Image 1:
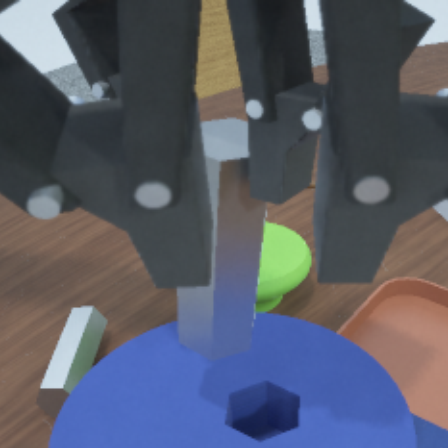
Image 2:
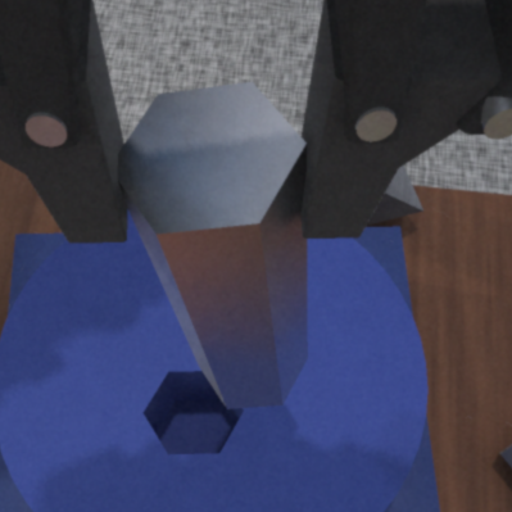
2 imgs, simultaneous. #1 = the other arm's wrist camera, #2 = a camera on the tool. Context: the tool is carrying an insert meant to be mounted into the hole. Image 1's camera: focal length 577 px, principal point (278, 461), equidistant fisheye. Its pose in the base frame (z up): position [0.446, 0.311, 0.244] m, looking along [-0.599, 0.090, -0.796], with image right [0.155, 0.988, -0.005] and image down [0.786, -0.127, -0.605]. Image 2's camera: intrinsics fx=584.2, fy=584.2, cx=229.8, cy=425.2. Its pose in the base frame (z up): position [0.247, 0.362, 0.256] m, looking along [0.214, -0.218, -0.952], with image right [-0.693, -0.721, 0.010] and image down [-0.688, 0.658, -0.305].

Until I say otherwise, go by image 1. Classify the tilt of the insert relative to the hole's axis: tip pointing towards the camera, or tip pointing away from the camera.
away

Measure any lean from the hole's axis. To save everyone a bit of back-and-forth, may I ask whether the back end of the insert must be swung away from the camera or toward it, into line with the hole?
Away

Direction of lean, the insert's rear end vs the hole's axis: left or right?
right

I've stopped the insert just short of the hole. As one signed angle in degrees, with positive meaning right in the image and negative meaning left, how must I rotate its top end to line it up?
-6°

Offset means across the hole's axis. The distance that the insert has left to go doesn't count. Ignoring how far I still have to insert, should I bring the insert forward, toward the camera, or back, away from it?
I should bring it forward.

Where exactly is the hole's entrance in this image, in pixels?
(263, 409)

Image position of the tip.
(217, 331)

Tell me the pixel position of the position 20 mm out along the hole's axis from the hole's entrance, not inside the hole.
(261, 372)

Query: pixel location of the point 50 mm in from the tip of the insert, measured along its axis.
(223, 211)

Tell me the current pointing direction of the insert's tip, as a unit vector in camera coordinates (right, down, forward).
[-0.11, 0.54, 0.83]

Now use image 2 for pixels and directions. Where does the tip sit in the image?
(252, 362)

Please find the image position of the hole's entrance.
(193, 411)

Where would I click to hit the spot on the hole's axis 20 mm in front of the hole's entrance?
(190, 388)

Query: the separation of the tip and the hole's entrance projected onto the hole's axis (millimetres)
32.6 mm

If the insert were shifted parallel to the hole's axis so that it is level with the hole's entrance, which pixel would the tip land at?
(248, 404)

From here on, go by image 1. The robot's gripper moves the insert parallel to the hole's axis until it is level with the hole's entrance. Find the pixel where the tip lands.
(223, 395)
